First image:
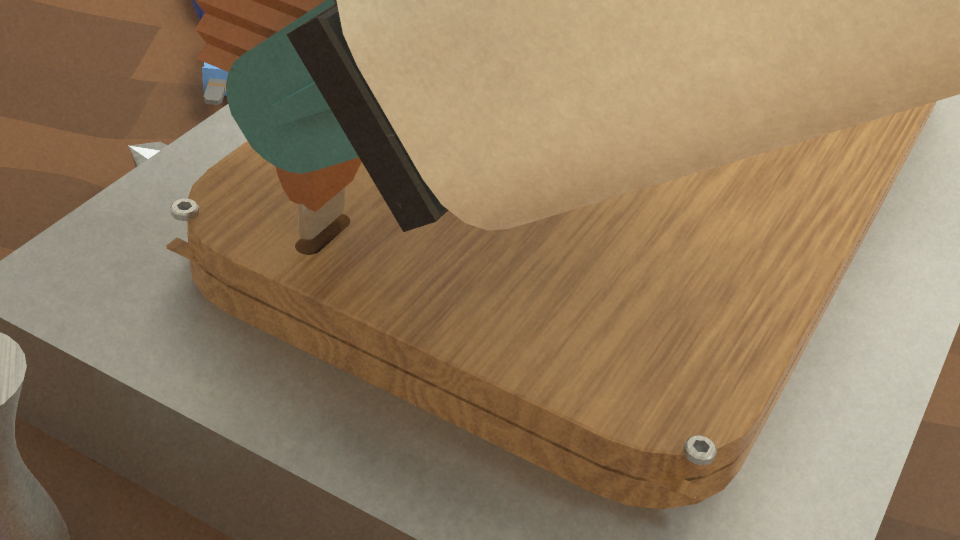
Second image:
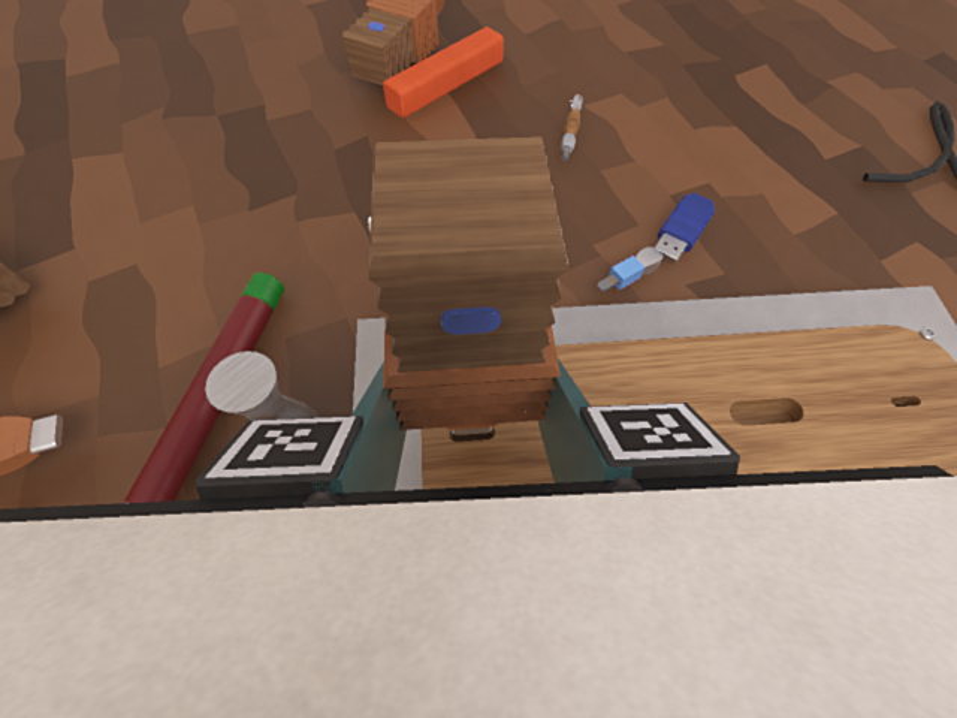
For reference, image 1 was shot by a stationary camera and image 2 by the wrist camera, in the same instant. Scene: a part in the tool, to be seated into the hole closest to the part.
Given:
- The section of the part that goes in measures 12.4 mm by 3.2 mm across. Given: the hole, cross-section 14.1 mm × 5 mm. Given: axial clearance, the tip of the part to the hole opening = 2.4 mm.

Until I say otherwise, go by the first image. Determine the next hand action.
It's lined up and straight, so slide it straight in.

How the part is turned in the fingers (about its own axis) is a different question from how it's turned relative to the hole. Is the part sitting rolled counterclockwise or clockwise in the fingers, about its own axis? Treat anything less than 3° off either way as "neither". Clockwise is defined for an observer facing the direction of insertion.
neither
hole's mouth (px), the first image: (323, 233)
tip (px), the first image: (321, 222)
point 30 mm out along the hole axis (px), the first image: (326, 96)
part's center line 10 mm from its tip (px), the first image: (322, 178)
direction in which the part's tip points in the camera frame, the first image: [-0.10, 0.76, 0.64]
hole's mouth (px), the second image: (472, 433)
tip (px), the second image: (472, 429)
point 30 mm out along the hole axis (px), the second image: (470, 391)
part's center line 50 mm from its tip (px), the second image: (469, 344)
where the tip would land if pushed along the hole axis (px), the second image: (472, 431)
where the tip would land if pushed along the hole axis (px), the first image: (321, 232)

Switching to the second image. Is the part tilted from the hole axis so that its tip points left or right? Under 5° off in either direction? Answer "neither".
neither
